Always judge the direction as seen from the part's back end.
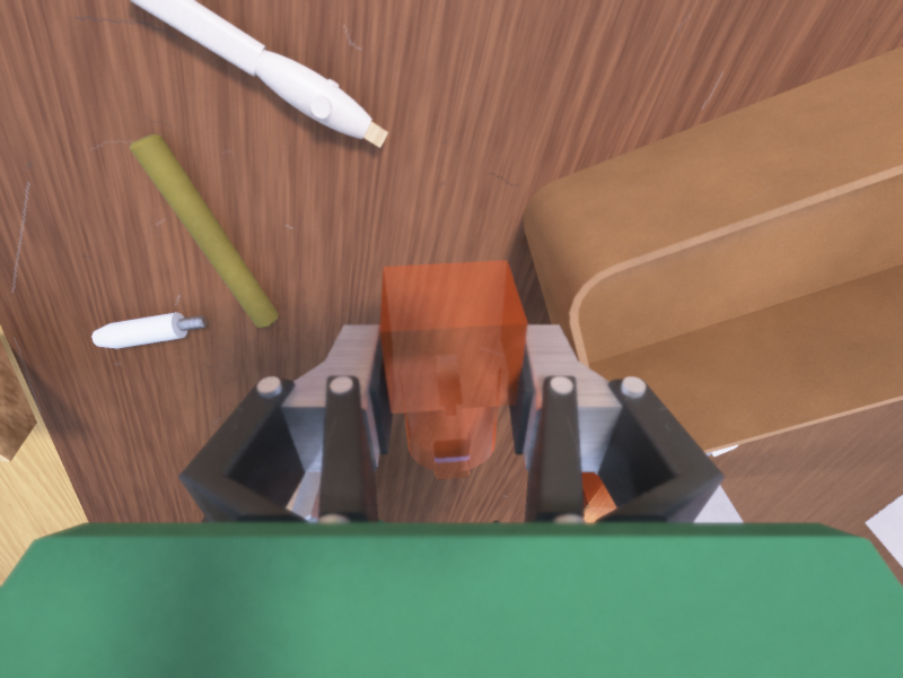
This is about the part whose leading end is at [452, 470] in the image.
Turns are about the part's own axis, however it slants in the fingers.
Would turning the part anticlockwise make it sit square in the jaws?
No
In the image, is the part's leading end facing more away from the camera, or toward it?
Away
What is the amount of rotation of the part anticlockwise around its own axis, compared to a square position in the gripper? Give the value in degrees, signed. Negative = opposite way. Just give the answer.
5
